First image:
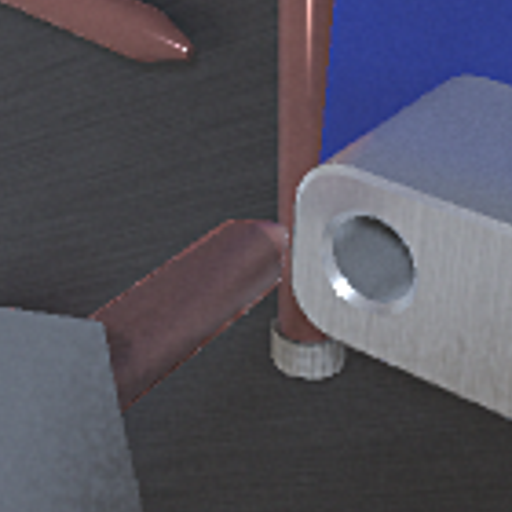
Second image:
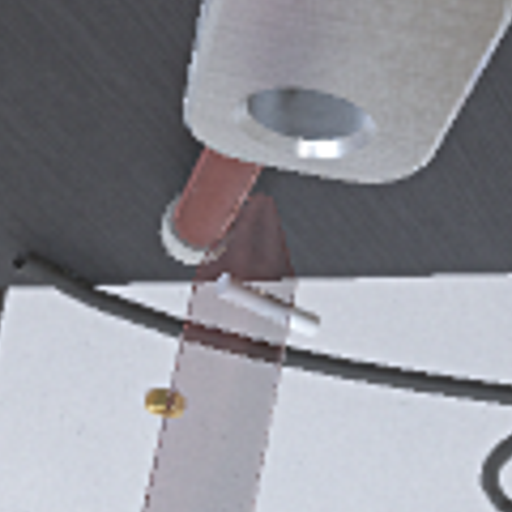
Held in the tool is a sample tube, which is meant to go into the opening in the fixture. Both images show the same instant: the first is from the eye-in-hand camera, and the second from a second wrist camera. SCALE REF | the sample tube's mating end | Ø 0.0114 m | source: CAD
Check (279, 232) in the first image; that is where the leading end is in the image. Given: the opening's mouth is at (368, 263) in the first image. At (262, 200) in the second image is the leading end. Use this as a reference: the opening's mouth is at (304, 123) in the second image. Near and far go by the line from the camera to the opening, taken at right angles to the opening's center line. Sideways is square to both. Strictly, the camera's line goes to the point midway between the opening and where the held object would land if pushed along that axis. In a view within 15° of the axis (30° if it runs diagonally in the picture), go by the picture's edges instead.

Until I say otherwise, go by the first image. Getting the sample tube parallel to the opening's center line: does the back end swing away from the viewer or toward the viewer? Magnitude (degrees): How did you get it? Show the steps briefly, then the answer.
If it were straight, the sample tube would be seen about 41° from end-on
It's seen about 36° from end-on
Its back end leans 41 - 36 = 5° toward the viewer, so its leading end points away from the viewer
Answer: Away, 5 degrees
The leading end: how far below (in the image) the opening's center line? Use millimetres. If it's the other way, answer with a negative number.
-10.8
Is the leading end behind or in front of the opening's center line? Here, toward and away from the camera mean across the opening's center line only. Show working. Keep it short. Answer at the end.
The first image: leading end at (279, 232), opening at (368, 263)
The second image: leading end at (262, 200), opening at (304, 123)
Let g be the gap along the axis, d the offset away from the first image's camera, and s the offset downward in the first image
s ≈ -10.8 mm
In the first image it looks 7.3 mm out along the axis: 0.63 g + 0.78 d + 0.03 s = 7.3
In the second image it looks 9.5 mm out along the axis: 0.89 g + 0.33 d - 0.32 s = 9.5
Solving: g = 4.5 mm, d = 6.1 mm
Answer: Behind
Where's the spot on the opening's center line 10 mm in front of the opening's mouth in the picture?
(332, 291)
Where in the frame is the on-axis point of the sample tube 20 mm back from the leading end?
(210, 284)
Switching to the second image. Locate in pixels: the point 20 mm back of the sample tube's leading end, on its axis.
(230, 355)
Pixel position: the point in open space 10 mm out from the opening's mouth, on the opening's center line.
(292, 204)
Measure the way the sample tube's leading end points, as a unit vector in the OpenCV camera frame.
[0.20, -0.83, 0.52]
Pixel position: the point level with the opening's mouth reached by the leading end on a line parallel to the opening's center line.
(268, 166)
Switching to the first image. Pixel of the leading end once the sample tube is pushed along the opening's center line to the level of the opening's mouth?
(295, 220)
